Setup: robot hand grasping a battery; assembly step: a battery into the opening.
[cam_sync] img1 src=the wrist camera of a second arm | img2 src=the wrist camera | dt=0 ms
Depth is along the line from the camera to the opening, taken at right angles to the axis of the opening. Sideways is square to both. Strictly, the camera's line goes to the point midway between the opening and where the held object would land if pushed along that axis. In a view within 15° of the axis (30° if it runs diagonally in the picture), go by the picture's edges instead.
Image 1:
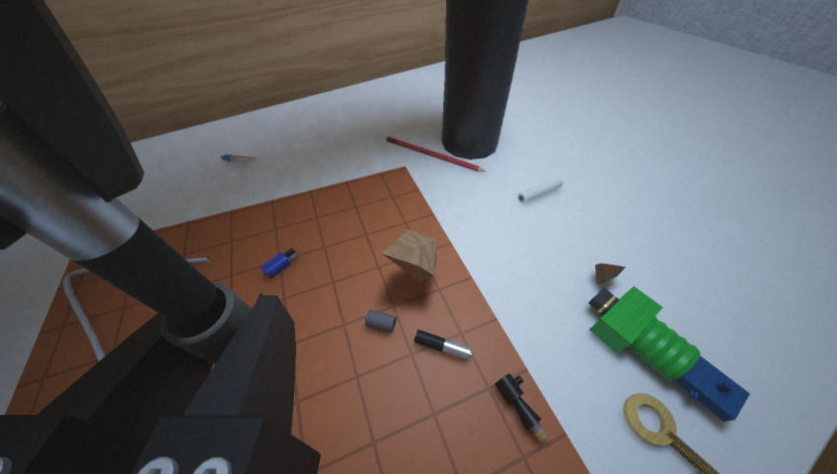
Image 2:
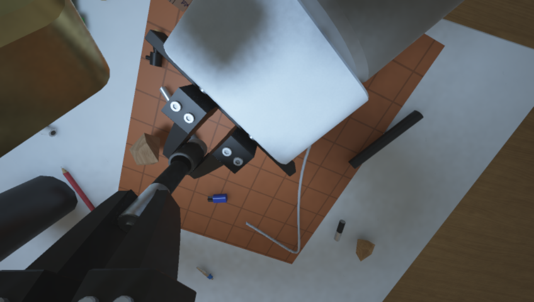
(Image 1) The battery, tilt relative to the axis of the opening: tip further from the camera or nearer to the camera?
nearer
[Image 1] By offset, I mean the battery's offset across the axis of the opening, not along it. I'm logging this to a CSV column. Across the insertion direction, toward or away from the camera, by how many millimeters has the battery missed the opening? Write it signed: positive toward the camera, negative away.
-1.5
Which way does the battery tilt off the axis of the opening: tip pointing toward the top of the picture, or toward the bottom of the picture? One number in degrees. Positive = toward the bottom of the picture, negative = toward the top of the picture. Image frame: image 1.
0.7
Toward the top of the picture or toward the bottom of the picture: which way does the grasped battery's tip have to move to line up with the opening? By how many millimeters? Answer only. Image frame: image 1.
down, 1.0 mm
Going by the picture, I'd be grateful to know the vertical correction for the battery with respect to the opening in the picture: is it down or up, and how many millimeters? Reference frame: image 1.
Down, 1.0 mm
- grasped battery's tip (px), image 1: [193, 301]
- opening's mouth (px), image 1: [197, 310]
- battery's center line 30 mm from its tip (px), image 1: [66, 207]
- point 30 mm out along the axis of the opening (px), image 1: [74, 226]
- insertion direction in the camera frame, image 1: [0.00, 0.61, 0.79]
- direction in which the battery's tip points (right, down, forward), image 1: [0.04, 0.64, 0.77]
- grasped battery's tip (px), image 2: [179, 168]
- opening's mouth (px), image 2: [180, 164]
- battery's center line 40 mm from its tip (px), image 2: [137, 217]
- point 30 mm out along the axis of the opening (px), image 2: [153, 193]
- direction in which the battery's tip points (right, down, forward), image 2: [-0.01, -0.40, 0.92]
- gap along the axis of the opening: 1.4 mm
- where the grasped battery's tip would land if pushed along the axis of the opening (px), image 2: [180, 167]
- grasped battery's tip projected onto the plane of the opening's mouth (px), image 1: [196, 304]
